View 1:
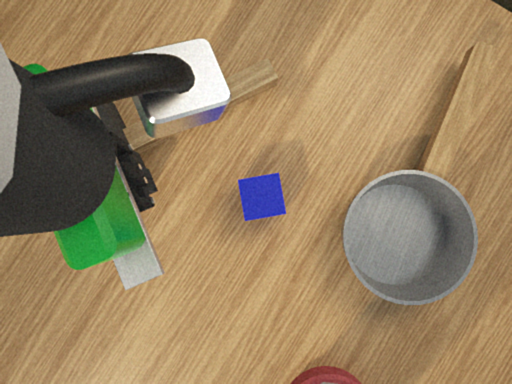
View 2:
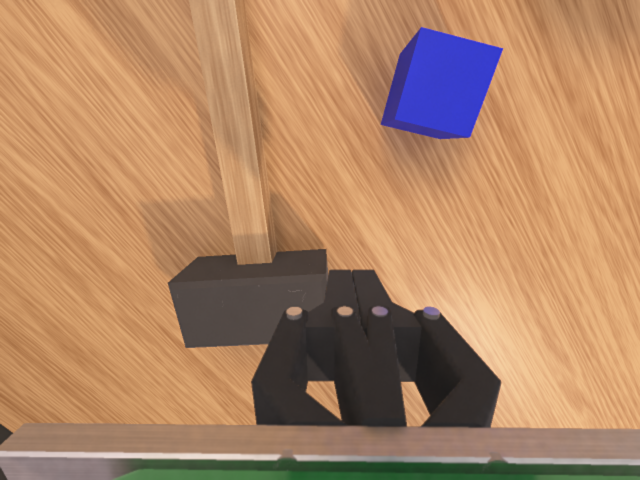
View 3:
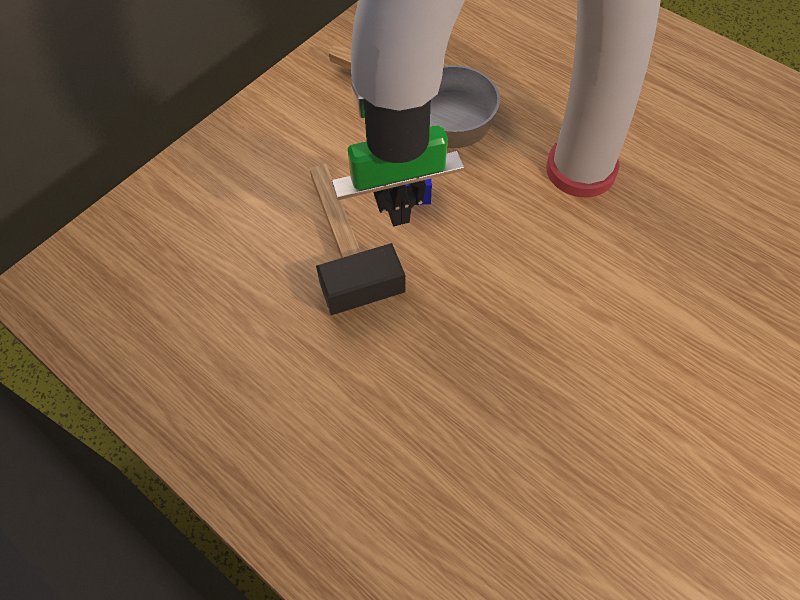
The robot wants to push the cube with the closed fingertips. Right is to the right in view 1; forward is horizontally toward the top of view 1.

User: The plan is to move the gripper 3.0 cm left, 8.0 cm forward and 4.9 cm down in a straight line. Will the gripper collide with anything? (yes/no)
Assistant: no
